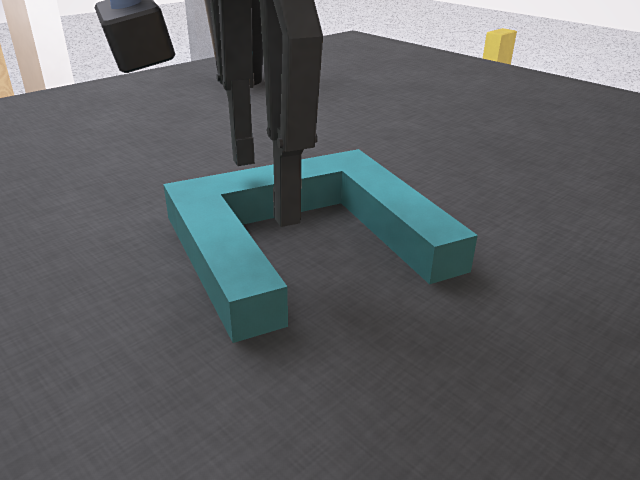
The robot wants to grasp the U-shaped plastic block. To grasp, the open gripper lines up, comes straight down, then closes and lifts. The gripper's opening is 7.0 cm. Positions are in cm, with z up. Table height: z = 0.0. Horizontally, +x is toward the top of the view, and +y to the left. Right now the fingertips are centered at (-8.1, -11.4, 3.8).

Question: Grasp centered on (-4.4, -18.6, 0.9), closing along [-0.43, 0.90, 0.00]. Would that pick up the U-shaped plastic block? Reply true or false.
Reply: true
